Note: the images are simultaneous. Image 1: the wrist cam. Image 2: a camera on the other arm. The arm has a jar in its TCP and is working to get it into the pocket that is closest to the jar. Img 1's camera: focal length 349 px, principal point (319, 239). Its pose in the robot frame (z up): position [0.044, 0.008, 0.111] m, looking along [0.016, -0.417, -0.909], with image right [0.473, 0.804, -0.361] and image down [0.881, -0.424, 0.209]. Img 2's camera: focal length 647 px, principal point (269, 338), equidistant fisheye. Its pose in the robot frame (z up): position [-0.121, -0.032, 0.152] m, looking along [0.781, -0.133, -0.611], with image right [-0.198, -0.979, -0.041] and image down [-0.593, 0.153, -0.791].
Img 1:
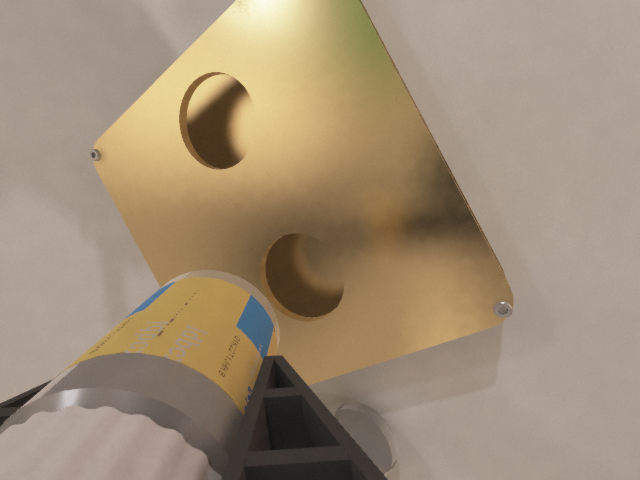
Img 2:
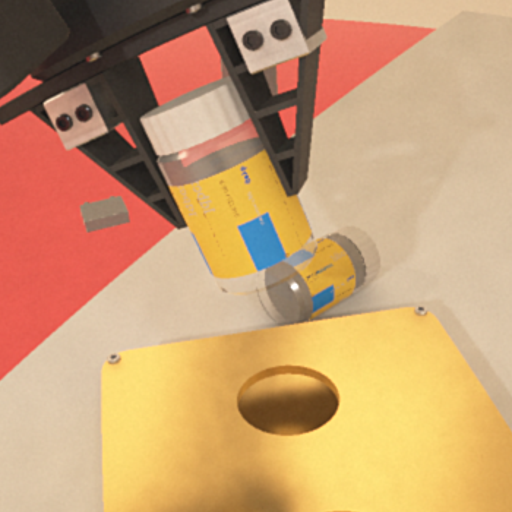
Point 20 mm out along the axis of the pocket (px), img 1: (278, 295)
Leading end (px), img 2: (268, 268)
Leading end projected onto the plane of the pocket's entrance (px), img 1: (306, 265)
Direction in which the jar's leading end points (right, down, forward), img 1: [0.00, -0.24, 0.97]
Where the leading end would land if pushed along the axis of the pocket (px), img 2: (275, 408)
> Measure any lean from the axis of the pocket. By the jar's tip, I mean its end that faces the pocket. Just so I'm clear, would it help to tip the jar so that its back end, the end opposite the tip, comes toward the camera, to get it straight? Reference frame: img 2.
Yes
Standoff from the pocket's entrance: 62.0 mm
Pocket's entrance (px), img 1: (300, 278)
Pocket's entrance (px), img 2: (288, 398)
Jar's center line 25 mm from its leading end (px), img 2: (238, 200)
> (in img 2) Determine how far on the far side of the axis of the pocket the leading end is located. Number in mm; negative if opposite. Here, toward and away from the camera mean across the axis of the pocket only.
-5.1
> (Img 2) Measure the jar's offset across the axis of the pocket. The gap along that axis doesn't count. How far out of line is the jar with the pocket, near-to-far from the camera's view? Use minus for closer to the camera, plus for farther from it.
-5.1 mm
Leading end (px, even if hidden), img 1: (214, 329)
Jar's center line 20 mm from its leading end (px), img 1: (186, 376)
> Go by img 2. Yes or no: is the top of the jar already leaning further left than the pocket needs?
yes
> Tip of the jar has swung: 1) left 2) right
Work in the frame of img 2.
2
